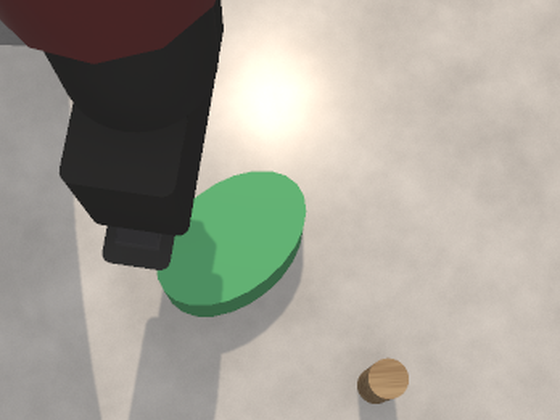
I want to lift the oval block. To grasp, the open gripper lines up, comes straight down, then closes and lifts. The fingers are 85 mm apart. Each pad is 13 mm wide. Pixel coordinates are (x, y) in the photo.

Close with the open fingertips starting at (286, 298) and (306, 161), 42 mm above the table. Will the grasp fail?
Yes.
